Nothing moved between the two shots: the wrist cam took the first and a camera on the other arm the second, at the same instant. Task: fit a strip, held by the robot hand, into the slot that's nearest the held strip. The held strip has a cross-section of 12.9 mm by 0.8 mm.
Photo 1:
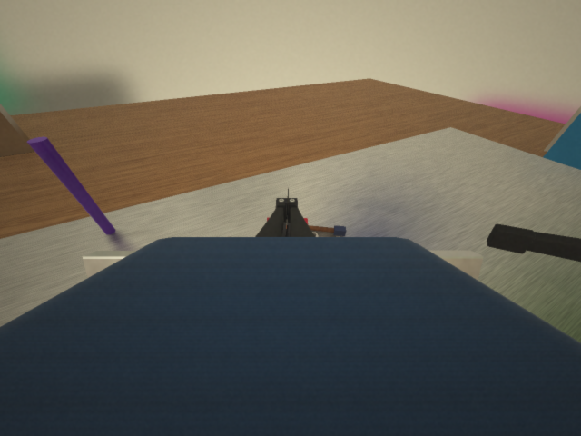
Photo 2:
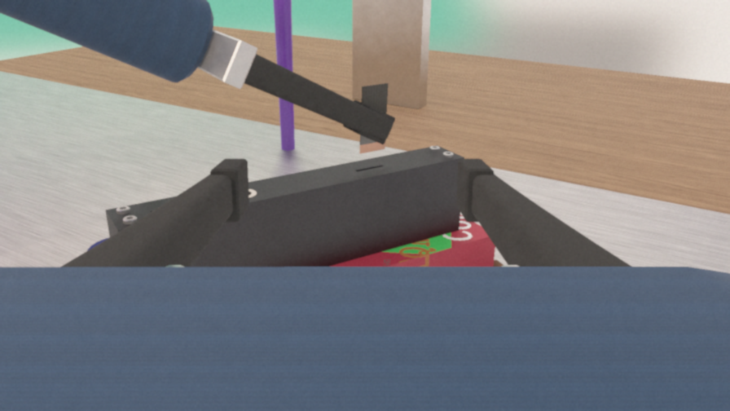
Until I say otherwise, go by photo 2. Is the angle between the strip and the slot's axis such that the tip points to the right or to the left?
left
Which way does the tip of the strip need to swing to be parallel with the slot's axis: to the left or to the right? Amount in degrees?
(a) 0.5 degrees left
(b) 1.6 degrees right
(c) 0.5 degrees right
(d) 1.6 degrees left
b
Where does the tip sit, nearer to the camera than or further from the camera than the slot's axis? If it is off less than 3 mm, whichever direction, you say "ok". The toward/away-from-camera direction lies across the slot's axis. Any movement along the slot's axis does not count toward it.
ok
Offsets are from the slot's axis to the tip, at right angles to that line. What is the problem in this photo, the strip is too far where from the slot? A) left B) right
B
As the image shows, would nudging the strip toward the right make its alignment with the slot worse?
Yes
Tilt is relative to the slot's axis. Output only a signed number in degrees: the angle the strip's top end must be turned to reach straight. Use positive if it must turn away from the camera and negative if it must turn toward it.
2.8
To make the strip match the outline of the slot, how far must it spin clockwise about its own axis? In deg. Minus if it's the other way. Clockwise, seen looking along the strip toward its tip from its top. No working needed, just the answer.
0.1
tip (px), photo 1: (286, 223)
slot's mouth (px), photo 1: (287, 231)
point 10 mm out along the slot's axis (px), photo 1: (287, 222)
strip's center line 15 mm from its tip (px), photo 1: (287, 208)
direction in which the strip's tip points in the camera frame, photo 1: [-0.06, 0.74, 0.67]
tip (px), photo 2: (372, 151)
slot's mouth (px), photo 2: (369, 168)
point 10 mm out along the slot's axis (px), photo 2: (369, 146)
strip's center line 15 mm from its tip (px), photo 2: (373, 118)
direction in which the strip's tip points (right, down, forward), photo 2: [-0.03, 0.90, 0.44]
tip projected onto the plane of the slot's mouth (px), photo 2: (372, 167)
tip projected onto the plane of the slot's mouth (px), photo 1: (286, 229)
